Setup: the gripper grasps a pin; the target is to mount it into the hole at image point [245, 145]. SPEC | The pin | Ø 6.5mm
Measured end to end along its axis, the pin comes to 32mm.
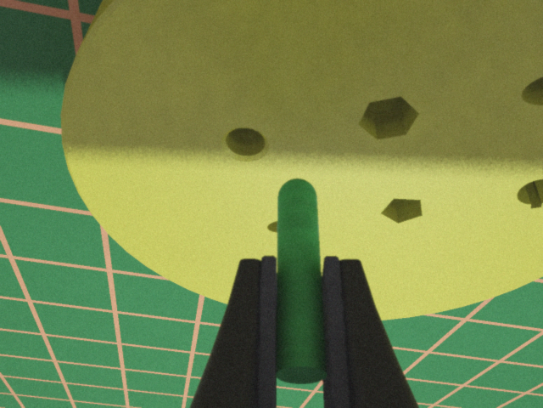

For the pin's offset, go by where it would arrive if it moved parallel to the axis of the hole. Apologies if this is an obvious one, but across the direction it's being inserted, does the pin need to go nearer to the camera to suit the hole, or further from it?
nearer

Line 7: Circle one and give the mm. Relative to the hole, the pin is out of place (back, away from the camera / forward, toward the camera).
Back, away from the camera, 0.6 mm

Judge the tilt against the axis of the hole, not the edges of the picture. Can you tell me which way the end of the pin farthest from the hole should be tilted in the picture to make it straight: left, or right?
Left

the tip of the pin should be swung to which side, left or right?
right

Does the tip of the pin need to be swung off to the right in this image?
Yes.

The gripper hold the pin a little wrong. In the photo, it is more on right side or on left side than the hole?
Right side

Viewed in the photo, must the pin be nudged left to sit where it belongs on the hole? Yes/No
Yes
